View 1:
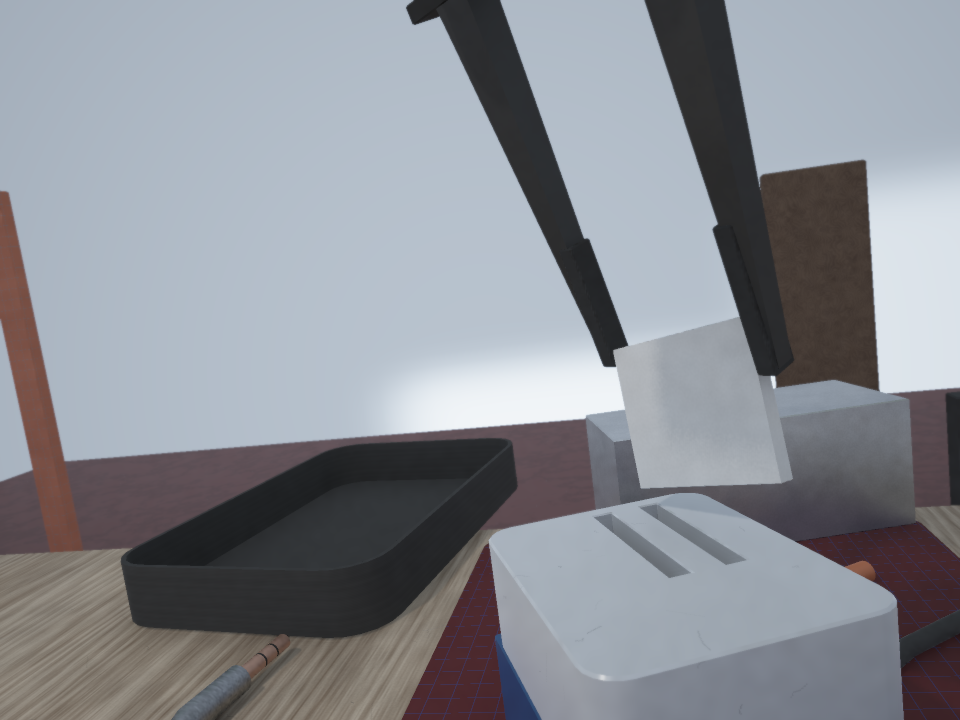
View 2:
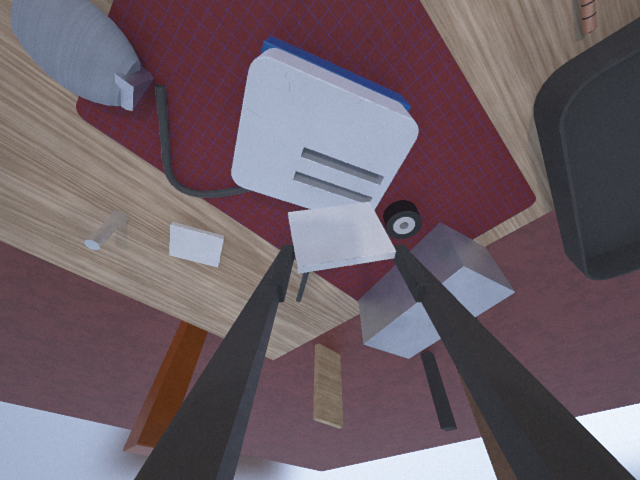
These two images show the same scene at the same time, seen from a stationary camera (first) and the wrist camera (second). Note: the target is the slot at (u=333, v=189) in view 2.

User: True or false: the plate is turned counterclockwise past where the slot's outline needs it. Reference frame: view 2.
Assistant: True

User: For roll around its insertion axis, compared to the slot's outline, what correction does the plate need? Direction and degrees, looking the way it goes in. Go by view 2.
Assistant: Clockwise 22°

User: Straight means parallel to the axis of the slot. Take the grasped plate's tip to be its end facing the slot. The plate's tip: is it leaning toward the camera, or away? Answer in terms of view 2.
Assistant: toward

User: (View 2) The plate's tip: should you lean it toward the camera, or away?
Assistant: away

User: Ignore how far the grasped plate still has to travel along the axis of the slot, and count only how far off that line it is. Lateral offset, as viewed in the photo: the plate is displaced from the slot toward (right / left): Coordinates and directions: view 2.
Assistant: Left

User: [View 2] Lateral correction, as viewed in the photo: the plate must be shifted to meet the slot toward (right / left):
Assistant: Right

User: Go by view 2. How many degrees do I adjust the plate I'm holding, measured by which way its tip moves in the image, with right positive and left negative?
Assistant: 11°

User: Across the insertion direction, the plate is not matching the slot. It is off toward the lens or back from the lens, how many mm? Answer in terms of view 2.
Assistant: Back from the lens, 8 mm.

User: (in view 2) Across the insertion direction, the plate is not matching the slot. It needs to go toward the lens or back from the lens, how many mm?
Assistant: Toward the lens, 8 mm.

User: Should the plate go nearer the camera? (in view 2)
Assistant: Yes
